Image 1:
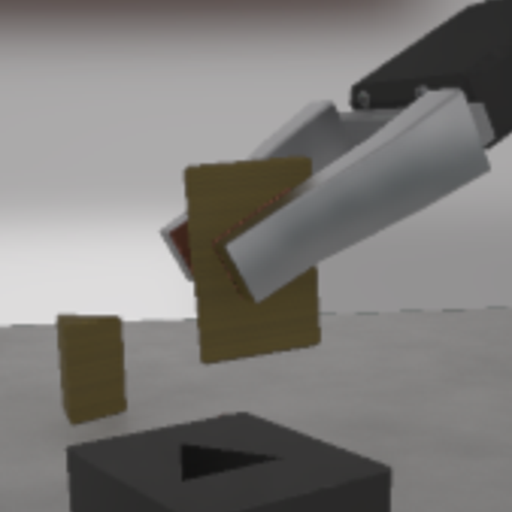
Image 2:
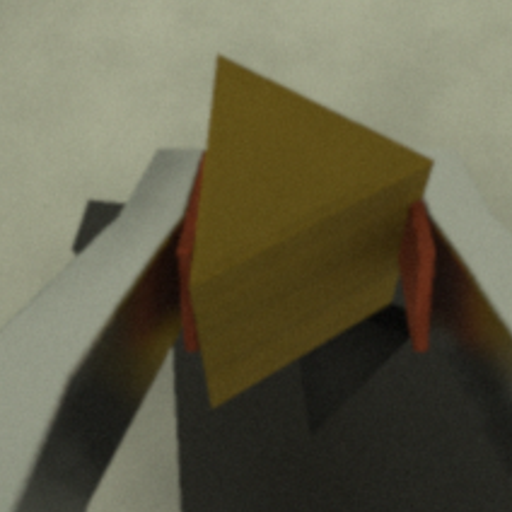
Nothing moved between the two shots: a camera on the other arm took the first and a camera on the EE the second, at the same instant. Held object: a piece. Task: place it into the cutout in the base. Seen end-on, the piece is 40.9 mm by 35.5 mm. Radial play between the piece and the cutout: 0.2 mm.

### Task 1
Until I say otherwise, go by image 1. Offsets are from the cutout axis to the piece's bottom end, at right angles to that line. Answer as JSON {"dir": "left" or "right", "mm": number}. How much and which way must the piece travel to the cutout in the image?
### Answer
{"dir": "left", "mm": 11}
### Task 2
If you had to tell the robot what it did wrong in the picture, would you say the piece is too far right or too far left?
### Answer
I'd say it's too far right.
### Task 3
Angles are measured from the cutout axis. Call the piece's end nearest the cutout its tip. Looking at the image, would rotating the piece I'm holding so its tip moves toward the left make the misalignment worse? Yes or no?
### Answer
No
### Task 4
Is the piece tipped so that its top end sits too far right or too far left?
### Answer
left
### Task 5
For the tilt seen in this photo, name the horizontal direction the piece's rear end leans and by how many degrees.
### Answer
Left, 4°
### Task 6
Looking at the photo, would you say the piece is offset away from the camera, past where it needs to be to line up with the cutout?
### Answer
No
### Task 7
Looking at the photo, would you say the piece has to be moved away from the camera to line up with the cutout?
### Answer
Yes
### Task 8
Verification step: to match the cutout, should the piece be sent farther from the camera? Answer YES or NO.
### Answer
YES
